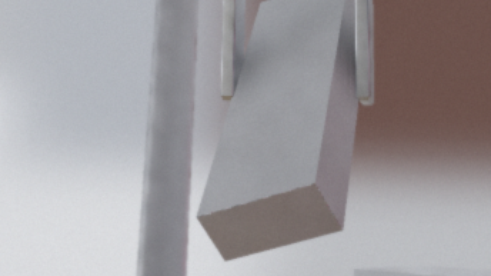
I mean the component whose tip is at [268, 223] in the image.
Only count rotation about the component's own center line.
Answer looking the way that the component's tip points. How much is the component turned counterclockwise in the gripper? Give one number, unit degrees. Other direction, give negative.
-21

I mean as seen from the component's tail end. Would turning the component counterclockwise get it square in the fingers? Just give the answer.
yes

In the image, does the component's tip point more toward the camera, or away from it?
toward
